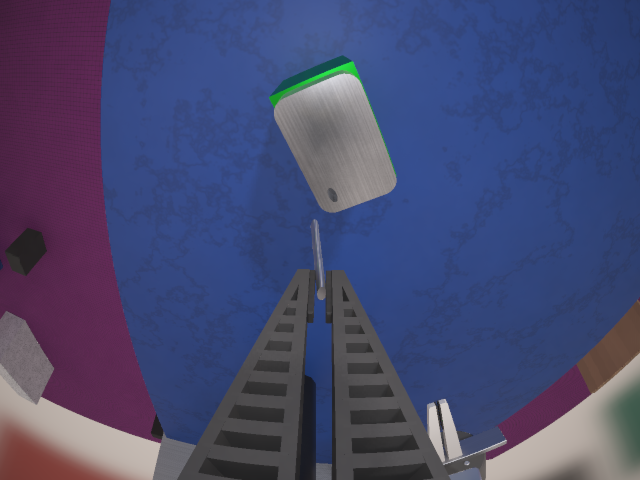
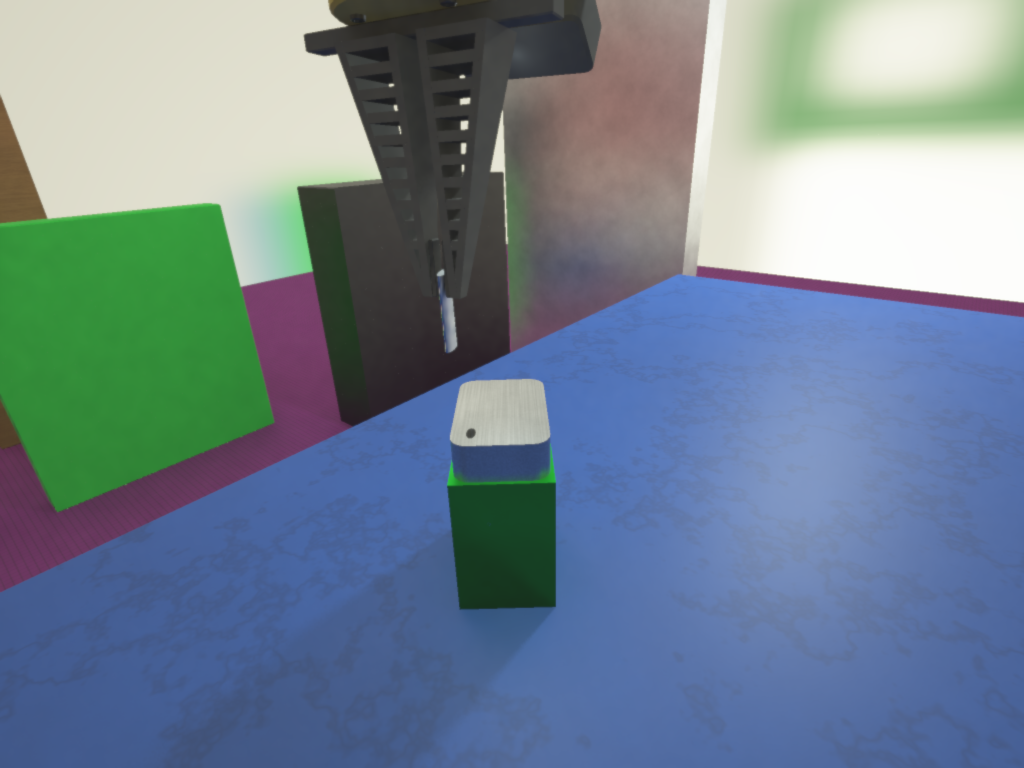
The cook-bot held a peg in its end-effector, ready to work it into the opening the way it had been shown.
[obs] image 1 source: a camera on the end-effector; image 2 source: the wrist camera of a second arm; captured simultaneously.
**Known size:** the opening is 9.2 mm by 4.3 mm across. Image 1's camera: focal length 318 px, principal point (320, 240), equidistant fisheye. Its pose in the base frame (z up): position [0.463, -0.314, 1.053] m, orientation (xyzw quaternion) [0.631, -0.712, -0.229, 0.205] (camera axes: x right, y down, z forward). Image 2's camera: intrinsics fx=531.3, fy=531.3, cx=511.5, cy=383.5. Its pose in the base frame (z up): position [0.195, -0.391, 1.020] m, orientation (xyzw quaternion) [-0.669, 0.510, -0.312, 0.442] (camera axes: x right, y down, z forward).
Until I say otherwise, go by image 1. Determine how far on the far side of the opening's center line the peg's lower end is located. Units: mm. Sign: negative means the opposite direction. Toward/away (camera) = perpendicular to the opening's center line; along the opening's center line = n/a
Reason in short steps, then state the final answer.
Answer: Image 1: tip at (314, 226), opening at (332, 195)
Image 2: tip at (451, 348), opening at (470, 433)
Let g be the gap along the axis, d the offset away from image 1's camera, and s the offset to the right in image 1
s ≈ -8.9 mm
In image 1 it looks 12.5 mm out along the axis: 0.47 g + 0.88 d + 0.05 s = 12.5
In image 2 it looks 36.6 mm out along the axis: 0.87 g - 0.44 d - 0.23 s = 36.6
Solving: g = 37.1 mm, d = -5.1 mm
=> -5.1
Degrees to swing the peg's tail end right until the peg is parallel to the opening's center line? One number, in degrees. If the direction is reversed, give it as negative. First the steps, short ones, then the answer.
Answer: Tip at (314, 226)
30 mm back along its center line: (320, 283)
If it were straight, that would be at (313, 274)
The difference has a component of 6.5 px right
At about 2.84 px/mm, that's 6.5 / 2.84 = 2.3 mm
Its tail end leans asin(2.3 / 30) = 4° that way, so its tip points left
=> -4
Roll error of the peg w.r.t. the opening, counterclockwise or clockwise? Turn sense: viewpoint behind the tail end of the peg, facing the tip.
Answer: clockwise
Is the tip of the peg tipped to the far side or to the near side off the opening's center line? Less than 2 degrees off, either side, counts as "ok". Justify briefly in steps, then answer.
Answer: Tip at (314, 226)
30 mm back along its center line: (320, 283)
If it were straight, that would be at (313, 274)
The difference has a component of 10.7 px to the far side
At about 2.09 px/mm, that's 10.7 / 2.09 = 5.1 mm
Its tail end leans asin(5.1 / 30) = 10° that way, so its tip points to the near side
=> near side
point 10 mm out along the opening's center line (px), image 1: (333, 204)
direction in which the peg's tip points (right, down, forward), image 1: [-0.09, -0.71, 0.70]
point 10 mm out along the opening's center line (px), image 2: (469, 413)
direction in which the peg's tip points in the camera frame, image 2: [0.02, 0.82, 0.58]
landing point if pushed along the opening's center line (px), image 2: (457, 425)
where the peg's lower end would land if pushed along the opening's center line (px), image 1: (315, 187)
